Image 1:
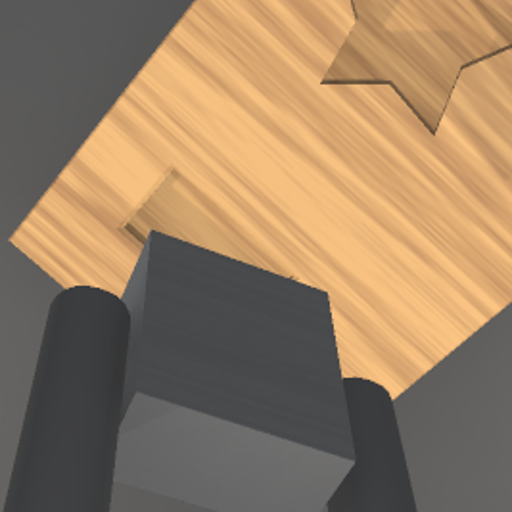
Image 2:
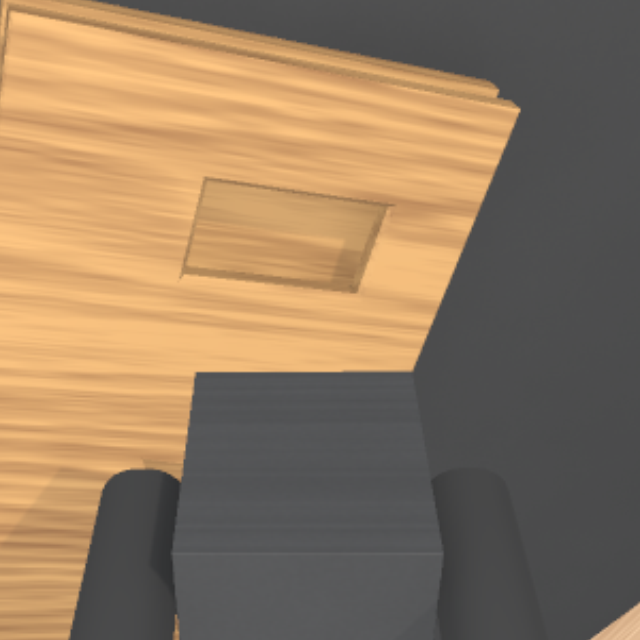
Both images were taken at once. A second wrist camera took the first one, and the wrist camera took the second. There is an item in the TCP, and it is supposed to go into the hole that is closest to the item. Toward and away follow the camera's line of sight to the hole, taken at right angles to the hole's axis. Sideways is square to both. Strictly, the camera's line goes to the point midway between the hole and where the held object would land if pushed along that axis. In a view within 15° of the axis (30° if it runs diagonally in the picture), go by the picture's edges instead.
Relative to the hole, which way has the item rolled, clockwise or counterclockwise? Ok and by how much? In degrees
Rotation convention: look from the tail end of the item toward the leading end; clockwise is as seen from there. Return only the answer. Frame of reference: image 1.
16.0 deg counterclockwise
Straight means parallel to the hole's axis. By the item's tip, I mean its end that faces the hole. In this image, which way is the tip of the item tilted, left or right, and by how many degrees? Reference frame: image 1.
Left, 16.4 degrees
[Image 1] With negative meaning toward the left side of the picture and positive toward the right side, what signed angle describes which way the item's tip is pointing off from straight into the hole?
-16.4°
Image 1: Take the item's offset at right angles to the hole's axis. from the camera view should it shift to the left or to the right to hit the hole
to the left
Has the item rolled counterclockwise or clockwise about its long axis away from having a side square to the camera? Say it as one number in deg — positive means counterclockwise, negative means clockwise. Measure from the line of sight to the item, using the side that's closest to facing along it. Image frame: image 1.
-23.9
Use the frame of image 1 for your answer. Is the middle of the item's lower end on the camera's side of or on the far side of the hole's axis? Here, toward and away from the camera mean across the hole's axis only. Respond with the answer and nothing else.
camera's side
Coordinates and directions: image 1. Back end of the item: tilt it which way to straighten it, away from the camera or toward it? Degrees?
Toward the camera, 3.4°
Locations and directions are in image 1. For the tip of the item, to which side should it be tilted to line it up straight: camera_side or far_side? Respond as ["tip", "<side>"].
["tip", "far_side"]
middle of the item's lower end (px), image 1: (221, 298)
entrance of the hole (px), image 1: (206, 253)
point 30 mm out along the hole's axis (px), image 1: (161, 322)
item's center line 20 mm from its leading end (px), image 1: (223, 384)
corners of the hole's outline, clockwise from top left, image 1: (172, 170), (292, 278), (238, 331), (122, 228)
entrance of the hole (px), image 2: (288, 243)
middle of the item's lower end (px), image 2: (303, 417)
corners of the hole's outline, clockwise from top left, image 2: (208, 183), (390, 209), (358, 296), (185, 277)
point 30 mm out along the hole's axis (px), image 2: (352, 355)
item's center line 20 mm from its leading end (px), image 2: (304, 511)
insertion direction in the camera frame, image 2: [-0.26, -0.65, 0.72]
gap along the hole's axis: 30.4 mm
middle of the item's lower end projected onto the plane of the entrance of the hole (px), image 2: (245, 298)
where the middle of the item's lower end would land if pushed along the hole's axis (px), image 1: (259, 230)
